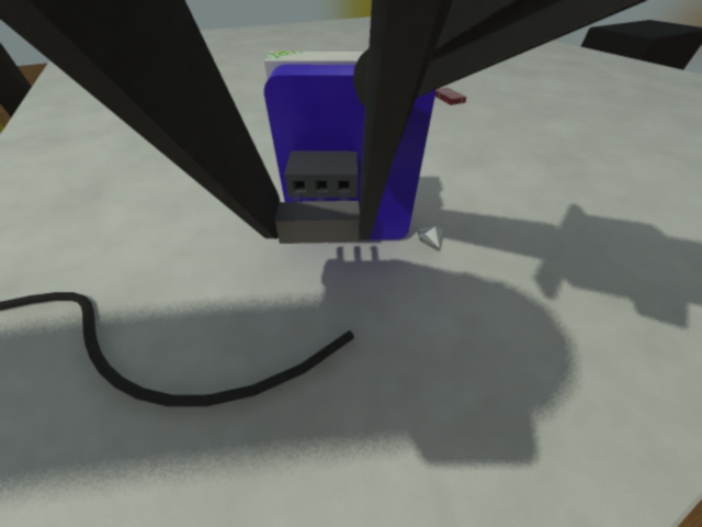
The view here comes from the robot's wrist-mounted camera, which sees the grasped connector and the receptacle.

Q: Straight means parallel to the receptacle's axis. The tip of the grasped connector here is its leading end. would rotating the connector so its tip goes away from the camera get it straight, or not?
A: no
